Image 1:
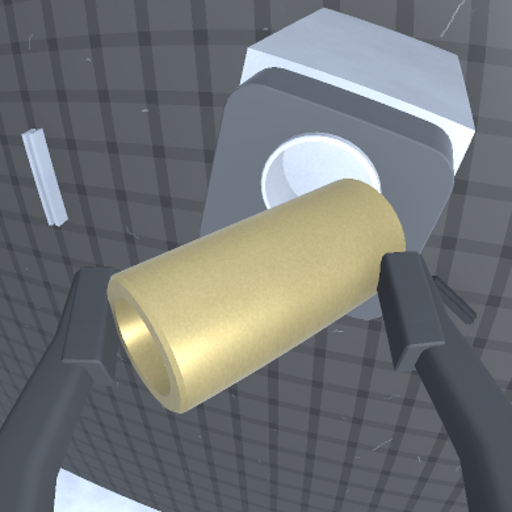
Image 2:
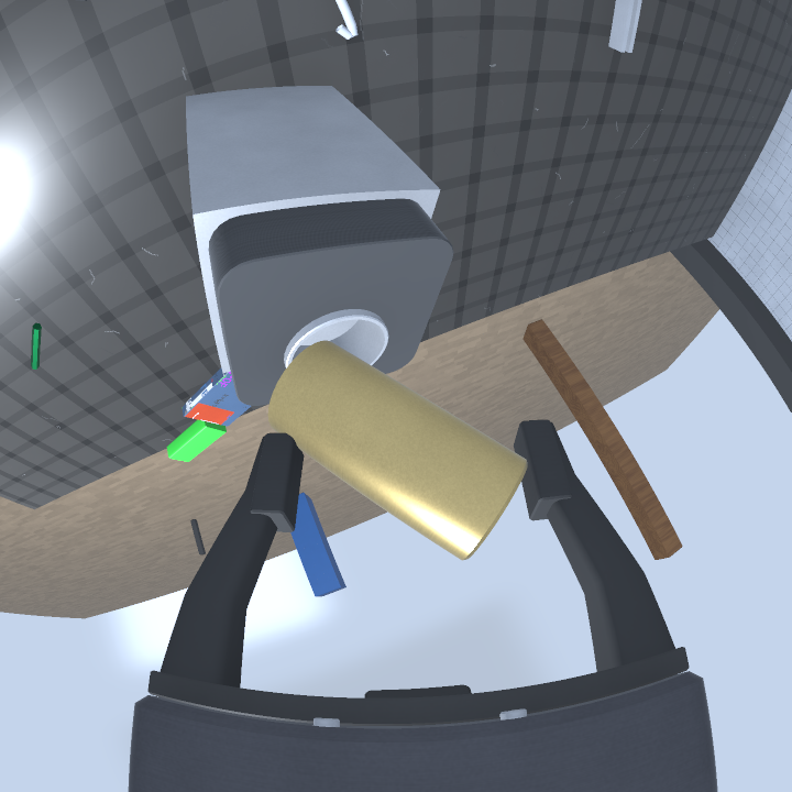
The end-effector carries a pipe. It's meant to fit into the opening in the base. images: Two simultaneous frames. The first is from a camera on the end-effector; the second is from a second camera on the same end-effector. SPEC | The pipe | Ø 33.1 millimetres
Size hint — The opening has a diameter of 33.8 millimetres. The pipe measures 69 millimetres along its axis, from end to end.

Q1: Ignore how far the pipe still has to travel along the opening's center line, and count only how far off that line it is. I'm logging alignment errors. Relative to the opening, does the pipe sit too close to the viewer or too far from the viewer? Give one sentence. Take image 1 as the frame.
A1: It sits too far from the viewer.
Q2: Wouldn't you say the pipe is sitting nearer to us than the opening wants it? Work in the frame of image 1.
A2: No
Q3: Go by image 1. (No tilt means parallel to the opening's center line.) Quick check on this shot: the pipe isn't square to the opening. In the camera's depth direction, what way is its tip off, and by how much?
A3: Toward the camera, 8°
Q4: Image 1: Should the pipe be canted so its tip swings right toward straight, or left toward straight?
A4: Left
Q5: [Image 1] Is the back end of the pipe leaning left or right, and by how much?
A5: Left, 30°
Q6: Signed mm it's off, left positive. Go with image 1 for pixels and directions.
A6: -15.2 mm
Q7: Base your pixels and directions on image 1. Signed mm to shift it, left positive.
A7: 15.2 mm
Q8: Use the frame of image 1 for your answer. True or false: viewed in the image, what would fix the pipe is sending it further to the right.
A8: False
